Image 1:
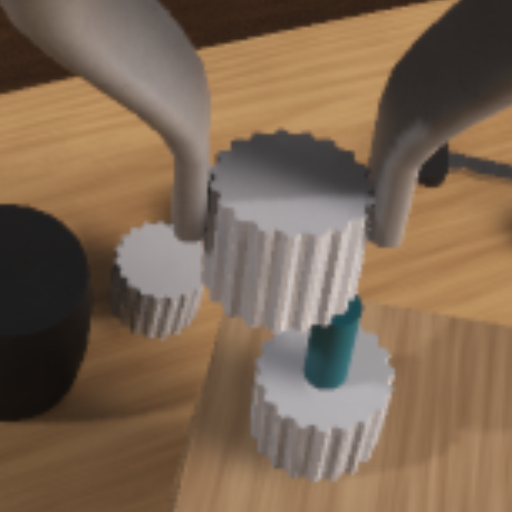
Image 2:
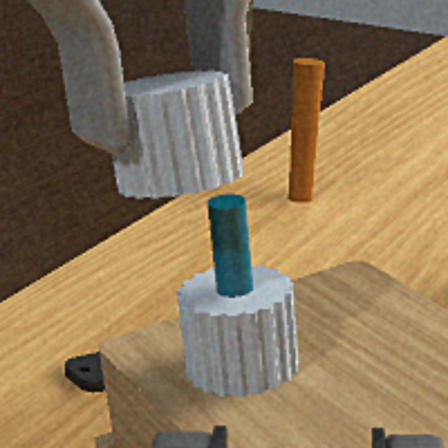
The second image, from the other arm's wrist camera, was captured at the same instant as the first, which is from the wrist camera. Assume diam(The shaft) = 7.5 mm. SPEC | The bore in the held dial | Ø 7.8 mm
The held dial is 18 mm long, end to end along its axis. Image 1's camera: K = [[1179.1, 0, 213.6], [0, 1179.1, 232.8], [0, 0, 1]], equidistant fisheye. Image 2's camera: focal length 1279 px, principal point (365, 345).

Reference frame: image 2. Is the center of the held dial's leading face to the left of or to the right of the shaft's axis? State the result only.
left

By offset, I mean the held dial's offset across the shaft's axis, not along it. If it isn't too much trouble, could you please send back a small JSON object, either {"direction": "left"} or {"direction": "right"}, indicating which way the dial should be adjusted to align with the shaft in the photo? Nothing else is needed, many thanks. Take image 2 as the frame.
{"direction": "right"}

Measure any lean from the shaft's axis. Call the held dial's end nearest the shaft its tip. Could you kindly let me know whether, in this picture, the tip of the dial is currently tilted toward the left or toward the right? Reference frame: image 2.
The tip is tilted toward the right.

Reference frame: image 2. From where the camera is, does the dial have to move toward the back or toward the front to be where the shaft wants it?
back

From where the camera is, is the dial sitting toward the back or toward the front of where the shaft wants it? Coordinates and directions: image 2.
front

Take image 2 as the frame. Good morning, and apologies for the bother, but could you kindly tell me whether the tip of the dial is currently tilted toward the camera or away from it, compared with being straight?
Toward

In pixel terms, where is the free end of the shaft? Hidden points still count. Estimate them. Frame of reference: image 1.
(338, 305)

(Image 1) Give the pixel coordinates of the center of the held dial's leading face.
(278, 275)

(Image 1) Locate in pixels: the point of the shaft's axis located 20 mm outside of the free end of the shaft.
(354, 224)

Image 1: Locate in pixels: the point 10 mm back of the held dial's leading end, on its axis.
(286, 225)

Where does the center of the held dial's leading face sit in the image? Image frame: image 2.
(181, 181)

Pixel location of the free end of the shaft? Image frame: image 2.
(226, 201)

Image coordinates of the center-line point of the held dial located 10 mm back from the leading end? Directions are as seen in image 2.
(172, 128)

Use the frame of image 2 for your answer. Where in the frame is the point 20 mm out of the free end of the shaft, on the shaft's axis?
(216, 102)

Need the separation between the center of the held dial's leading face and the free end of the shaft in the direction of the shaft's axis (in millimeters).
7 mm

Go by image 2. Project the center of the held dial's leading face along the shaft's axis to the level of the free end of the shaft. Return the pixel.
(185, 216)

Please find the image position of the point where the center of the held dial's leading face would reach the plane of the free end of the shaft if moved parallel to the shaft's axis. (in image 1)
(275, 303)

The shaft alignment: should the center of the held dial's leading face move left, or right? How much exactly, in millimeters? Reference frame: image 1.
right, 10 mm

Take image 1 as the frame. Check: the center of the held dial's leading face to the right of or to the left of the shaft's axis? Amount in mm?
left, 10 mm
